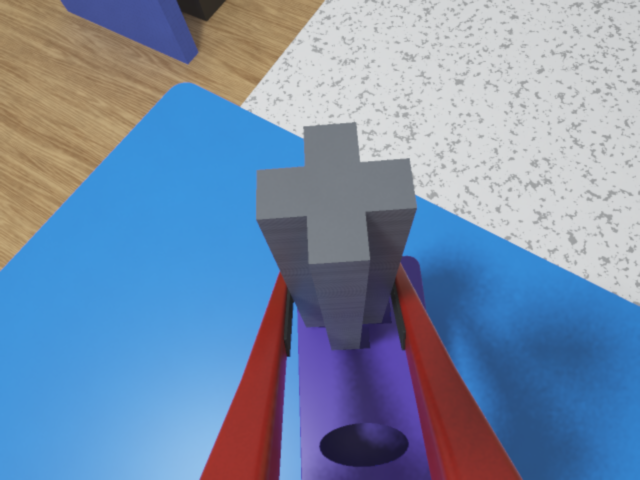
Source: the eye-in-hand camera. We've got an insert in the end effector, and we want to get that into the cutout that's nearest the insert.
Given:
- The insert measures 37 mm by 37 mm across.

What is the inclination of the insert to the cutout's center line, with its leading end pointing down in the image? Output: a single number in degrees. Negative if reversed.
0
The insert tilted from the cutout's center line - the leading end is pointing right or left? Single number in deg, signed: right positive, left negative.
-1
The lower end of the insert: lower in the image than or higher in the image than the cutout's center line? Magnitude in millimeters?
Lower, 1.4 mm
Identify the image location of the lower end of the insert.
(342, 311)
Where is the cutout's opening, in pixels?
(353, 312)
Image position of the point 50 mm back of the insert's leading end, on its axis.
(340, 281)
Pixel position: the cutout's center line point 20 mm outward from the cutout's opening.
(353, 301)
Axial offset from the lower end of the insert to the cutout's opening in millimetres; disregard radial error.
Unclear when looking along the axis: roughly 0 to 16 mm. A look from the side would settle it.
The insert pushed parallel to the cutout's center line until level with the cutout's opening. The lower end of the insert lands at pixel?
(343, 314)
